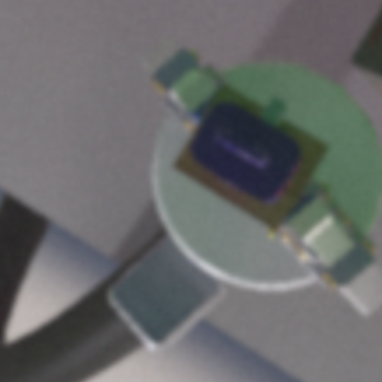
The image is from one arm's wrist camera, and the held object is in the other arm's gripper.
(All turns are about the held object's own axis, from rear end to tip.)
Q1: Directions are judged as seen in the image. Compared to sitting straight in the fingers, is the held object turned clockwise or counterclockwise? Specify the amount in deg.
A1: 18° counterclockwise

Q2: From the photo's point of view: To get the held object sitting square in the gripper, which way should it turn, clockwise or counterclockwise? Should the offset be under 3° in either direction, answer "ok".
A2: Clockwise

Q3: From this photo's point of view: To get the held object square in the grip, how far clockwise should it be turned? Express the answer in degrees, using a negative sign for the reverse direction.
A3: 18

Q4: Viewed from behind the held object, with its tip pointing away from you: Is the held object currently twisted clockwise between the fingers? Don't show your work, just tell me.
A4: Yes
